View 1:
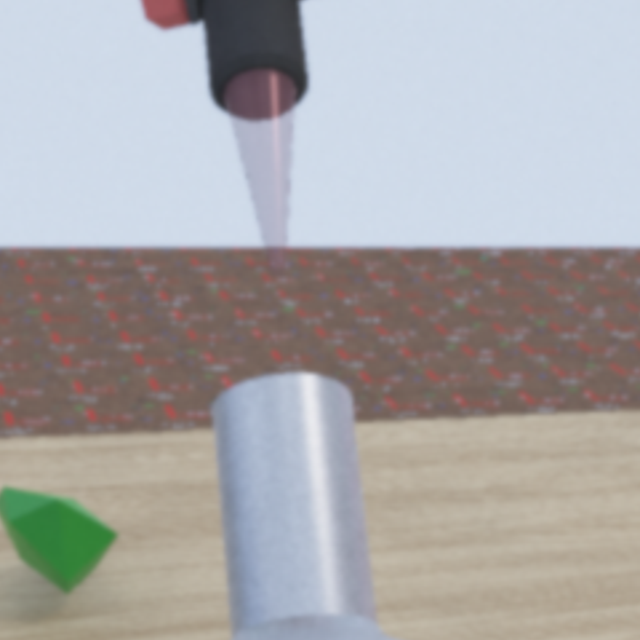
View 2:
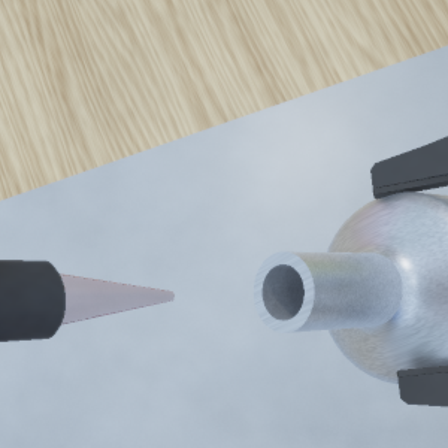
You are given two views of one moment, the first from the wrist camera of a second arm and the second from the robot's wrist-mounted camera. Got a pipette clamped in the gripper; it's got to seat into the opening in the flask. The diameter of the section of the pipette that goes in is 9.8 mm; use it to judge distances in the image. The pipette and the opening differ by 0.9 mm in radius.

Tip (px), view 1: (278, 272)
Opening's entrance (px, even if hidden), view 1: (281, 405)
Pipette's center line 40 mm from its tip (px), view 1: (252, 17)
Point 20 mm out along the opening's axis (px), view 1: (267, 258)
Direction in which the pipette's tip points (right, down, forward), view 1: [0.09, 0.96, -0.27]
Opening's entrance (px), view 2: (282, 292)
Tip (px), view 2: (171, 296)
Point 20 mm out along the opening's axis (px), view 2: (209, 294)
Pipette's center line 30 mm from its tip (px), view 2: (36, 300)
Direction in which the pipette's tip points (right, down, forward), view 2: [0.83, -0.04, 0.56]
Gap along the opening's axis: 23 mm
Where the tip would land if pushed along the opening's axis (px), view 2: (254, 293)
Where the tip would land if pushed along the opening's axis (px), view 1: (294, 431)
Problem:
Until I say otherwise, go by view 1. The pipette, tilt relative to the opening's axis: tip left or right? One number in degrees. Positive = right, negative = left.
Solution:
0
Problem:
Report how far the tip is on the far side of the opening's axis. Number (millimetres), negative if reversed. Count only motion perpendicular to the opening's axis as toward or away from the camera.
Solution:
8
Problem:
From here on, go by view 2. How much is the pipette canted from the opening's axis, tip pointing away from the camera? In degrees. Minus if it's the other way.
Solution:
0
